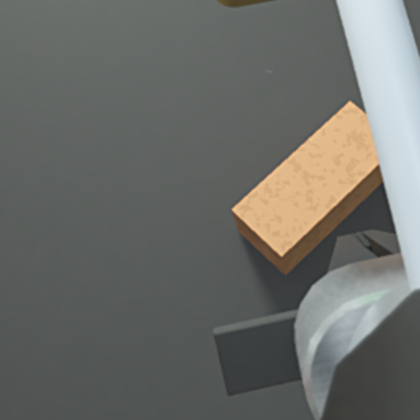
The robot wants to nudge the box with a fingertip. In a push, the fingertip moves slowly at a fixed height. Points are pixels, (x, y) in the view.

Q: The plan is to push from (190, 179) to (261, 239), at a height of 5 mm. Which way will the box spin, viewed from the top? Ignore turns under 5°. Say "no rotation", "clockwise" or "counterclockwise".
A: counterclockwise
